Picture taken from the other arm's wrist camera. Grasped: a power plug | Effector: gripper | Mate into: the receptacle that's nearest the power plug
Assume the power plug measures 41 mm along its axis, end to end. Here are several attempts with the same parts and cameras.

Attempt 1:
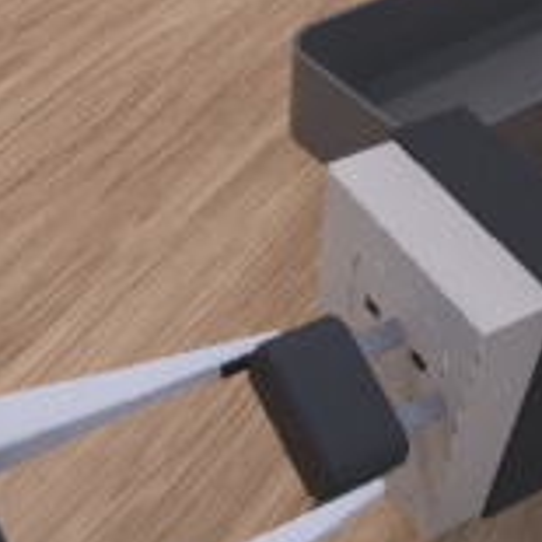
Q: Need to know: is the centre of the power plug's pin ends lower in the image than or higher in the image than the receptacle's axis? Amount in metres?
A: 0.0106 m lower
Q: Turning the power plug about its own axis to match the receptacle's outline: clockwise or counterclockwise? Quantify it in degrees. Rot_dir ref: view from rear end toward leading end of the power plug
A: 22° counterclockwise
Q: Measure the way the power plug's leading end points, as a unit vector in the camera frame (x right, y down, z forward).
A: [0.87, -0.39, 0.31]

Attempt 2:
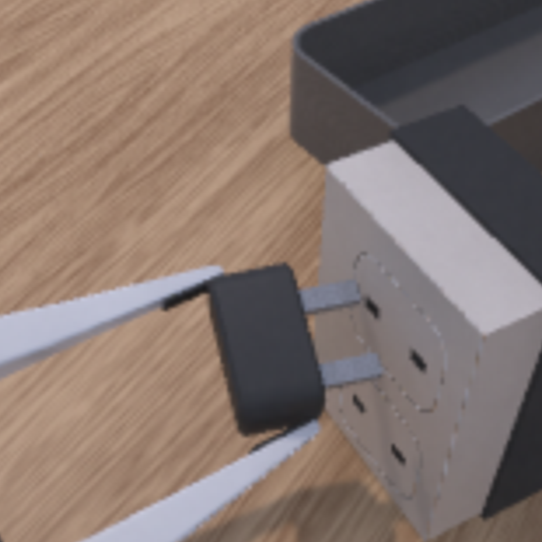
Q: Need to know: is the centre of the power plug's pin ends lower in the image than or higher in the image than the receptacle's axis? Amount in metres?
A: 0.0042 m higher
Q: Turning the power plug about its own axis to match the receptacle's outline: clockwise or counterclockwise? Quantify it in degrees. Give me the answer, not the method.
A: 20° counterclockwise
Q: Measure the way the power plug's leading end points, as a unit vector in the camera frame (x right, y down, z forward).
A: [0.97, -0.21, 0.12]

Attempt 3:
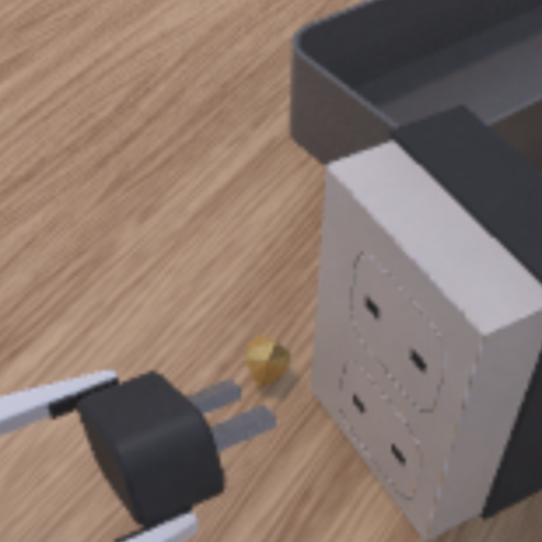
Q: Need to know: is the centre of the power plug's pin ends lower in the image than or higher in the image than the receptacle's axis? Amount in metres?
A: 0.0014 m lower
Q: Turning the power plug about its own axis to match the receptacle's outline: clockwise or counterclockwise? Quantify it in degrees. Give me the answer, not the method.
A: 29° clockwise
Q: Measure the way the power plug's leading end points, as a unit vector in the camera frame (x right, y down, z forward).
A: [0.88, -0.37, 0.29]

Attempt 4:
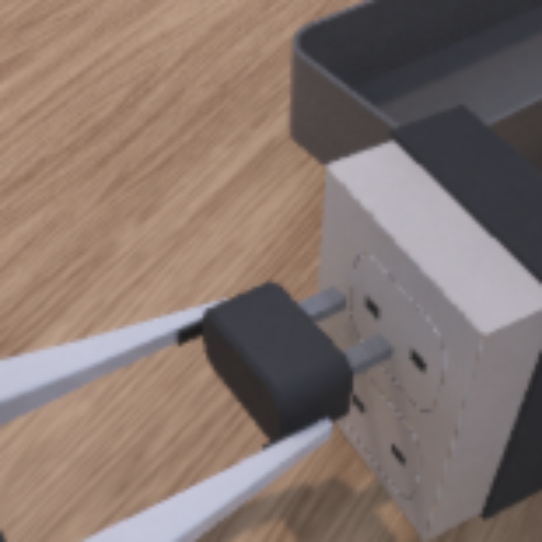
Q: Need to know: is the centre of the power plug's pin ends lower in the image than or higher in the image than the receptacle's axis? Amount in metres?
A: 0.0068 m higher
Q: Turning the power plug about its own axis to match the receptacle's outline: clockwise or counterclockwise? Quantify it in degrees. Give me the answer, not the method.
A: 2° clockwise
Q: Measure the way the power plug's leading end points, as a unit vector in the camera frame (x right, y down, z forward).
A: [0.84, -0.42, 0.34]

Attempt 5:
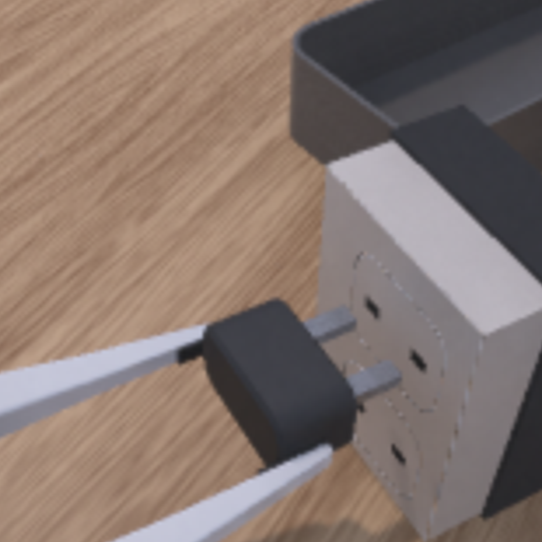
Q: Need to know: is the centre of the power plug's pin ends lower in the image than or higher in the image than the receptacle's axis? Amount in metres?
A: 0.0000 m
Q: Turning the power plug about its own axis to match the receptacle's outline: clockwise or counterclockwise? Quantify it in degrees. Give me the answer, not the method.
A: 0°
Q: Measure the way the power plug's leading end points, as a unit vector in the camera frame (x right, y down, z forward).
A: [0.87, -0.38, 0.31]

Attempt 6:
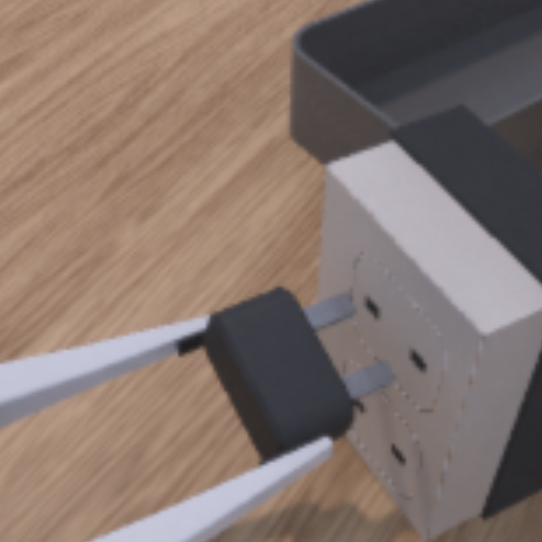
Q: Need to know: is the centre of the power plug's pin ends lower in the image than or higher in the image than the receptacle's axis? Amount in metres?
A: 0.0019 m higher
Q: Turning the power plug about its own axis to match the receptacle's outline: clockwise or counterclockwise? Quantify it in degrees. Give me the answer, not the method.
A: 19° counterclockwise
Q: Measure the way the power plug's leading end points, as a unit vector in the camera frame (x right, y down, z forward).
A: [0.87, -0.39, 0.31]

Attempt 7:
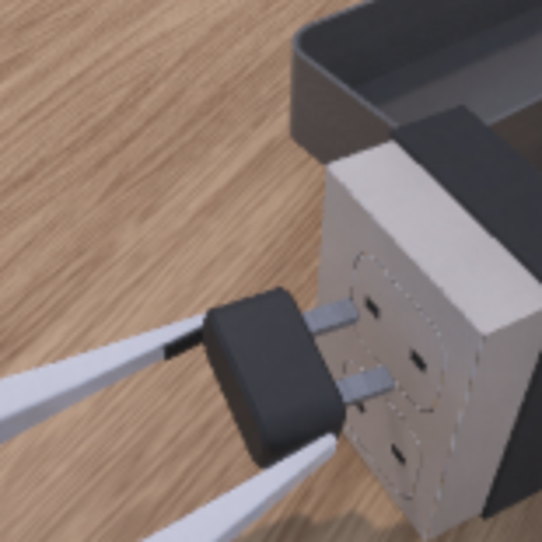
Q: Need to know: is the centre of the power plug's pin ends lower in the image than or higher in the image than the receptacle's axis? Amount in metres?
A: 0.0001 m higher
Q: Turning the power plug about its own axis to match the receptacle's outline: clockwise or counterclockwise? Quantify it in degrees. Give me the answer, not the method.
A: 13° counterclockwise
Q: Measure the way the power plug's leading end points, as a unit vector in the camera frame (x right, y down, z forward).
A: [0.92, -0.32, 0.24]

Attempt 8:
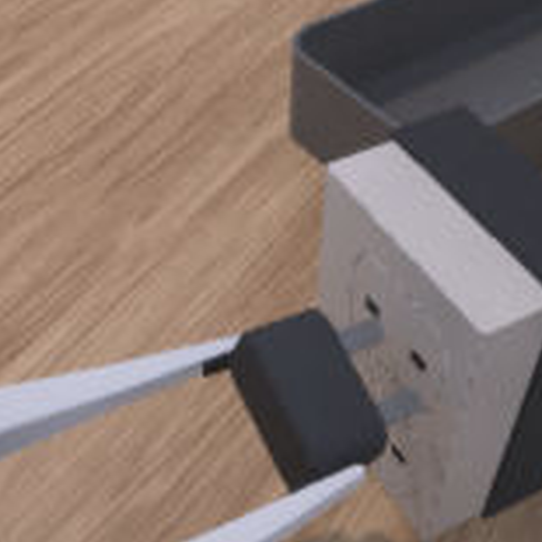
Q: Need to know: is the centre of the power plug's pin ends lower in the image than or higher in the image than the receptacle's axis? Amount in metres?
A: 0.0079 m lower
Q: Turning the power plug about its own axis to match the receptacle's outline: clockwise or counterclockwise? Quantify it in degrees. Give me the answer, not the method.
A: 20° counterclockwise
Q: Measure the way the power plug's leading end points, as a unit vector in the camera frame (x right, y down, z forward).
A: [0.86, -0.34, 0.39]
